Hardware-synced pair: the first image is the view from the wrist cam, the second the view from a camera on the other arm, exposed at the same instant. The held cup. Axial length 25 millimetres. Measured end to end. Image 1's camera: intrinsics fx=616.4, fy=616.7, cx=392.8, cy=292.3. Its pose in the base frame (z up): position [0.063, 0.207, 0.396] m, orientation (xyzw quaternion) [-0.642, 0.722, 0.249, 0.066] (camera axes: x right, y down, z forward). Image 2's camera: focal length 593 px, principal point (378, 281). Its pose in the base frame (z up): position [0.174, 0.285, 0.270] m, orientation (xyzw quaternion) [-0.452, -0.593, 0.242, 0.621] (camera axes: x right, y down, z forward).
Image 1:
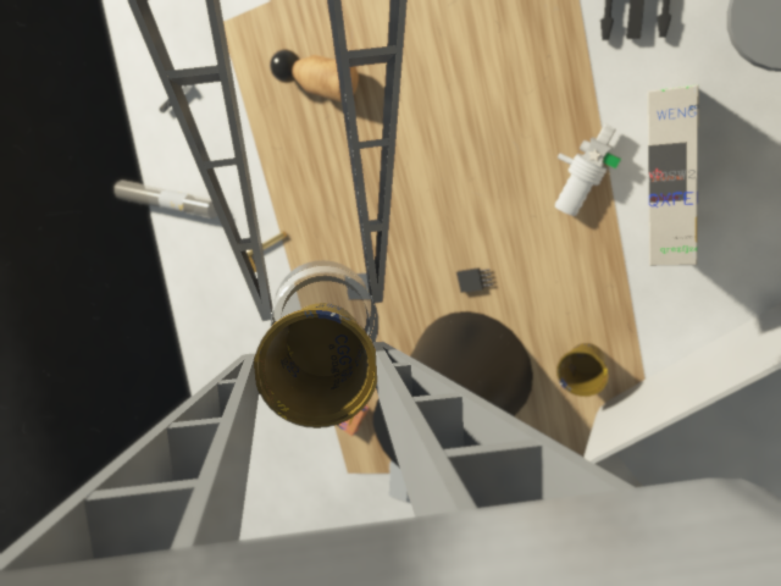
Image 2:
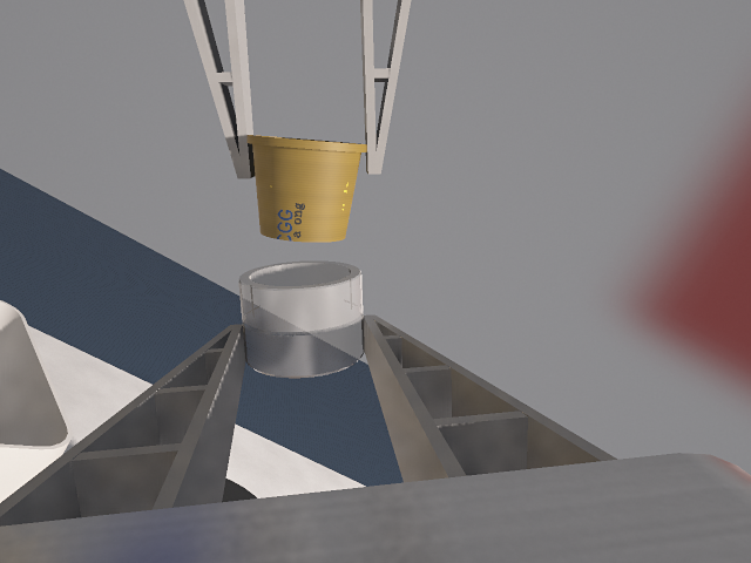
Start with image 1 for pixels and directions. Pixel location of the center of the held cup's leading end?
(323, 341)
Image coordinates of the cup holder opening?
(325, 325)
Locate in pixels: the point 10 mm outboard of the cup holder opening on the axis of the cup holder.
(327, 333)
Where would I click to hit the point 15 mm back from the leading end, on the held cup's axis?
(319, 357)
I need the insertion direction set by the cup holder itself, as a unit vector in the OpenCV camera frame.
[-0.15, -0.20, 0.97]
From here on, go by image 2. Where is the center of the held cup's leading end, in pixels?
(303, 234)
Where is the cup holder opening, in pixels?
(300, 273)
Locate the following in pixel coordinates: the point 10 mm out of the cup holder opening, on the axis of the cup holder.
(298, 237)
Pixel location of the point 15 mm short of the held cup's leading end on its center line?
(306, 179)
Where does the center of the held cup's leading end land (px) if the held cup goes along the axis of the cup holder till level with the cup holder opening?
(305, 271)
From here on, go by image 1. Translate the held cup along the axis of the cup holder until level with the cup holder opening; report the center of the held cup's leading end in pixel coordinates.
(322, 331)
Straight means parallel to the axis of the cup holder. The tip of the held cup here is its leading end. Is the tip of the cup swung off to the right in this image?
Yes.
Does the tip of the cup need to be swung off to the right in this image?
No.
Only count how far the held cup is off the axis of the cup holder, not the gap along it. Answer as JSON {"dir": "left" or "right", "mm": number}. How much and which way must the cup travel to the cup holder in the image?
{"dir": "right", "mm": 1.3}
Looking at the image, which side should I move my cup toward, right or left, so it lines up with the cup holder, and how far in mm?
Right, 1.3 mm
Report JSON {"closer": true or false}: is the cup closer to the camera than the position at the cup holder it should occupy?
{"closer": false}
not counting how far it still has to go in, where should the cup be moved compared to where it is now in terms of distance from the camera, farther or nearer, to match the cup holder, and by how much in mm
nearer, 1.9 mm
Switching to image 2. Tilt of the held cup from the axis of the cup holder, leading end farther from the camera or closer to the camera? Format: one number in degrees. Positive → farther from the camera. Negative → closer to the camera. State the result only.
0
